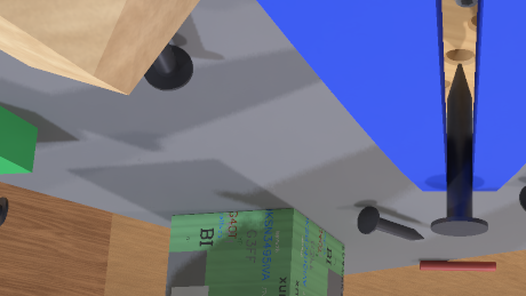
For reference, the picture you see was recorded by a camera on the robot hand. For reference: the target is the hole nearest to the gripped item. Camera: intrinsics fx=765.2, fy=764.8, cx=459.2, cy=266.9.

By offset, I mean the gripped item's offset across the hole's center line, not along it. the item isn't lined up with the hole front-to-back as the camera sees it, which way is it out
forward, toward the camera
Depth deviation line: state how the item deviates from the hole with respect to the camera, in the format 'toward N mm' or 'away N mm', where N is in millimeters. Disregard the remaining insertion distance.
toward 2.1 mm
